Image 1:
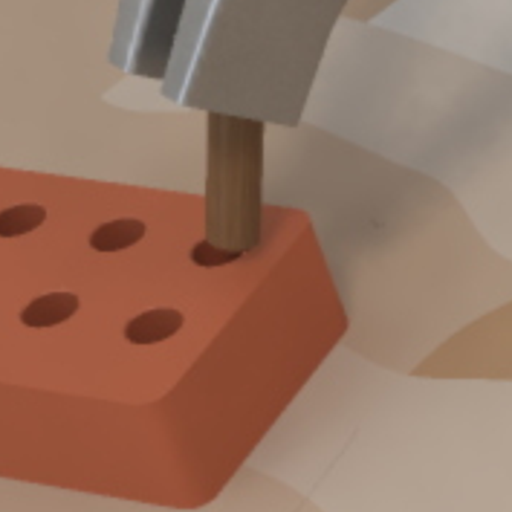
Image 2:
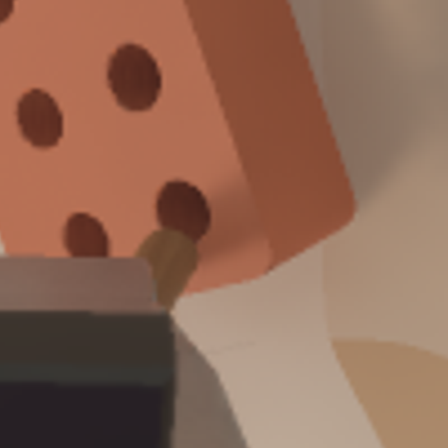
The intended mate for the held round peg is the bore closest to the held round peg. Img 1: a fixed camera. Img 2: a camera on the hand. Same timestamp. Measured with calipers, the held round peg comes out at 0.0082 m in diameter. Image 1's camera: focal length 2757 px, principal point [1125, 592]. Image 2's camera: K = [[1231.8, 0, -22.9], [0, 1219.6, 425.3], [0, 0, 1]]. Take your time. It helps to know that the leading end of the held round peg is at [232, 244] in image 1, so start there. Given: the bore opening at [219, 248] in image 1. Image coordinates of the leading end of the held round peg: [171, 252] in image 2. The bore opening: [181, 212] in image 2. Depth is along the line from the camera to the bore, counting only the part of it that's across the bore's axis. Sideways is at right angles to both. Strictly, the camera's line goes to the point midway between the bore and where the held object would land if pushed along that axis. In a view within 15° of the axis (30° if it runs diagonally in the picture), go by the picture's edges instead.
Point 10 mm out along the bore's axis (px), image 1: [198, 196]
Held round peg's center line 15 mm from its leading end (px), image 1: [234, 156]
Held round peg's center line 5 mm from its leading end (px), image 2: [160, 268]
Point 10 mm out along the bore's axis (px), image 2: [135, 235]
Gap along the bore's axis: 2.7 mm
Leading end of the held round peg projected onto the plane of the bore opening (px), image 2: [183, 246]
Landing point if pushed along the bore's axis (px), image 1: [238, 258]
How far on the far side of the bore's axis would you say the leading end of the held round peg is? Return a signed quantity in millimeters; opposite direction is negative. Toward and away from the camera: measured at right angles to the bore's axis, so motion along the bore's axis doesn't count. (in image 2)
+2.3
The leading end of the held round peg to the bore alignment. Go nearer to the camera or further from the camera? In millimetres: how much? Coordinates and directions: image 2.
2.3 mm nearer
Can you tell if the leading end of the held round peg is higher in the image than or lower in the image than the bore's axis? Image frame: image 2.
Lower
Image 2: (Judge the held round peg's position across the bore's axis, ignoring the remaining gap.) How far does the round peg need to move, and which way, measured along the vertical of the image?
4.2 mm toward the top
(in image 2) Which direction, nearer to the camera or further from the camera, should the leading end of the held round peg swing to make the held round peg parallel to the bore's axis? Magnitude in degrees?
15 degrees nearer
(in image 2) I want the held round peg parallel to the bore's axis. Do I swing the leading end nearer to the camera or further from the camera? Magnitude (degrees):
15 degrees nearer
